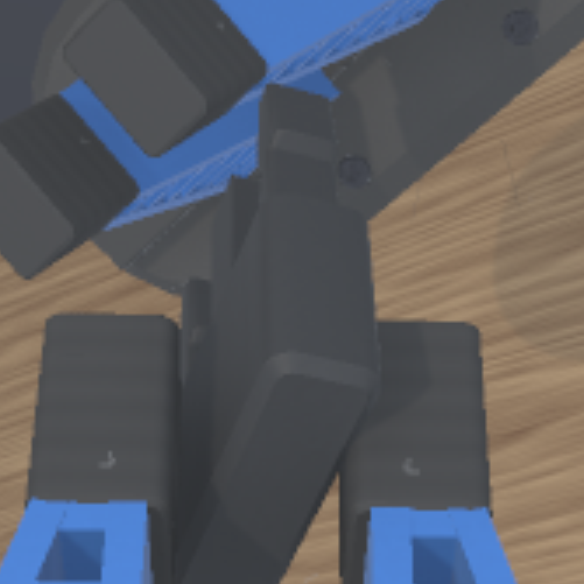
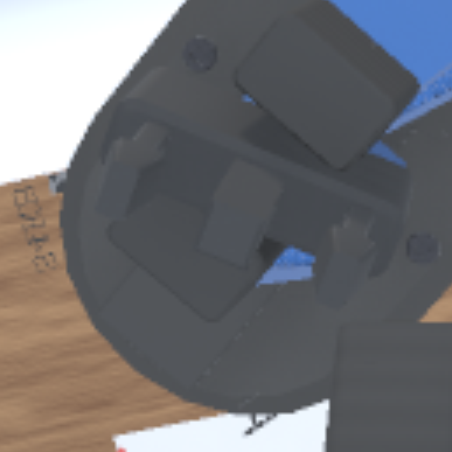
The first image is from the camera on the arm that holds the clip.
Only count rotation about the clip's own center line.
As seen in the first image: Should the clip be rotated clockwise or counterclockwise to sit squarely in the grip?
Counterclockwise
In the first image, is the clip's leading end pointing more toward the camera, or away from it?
Away
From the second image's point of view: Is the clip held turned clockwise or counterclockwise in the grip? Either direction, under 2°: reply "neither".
Counterclockwise
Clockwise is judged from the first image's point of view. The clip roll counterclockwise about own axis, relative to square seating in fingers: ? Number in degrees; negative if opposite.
-17
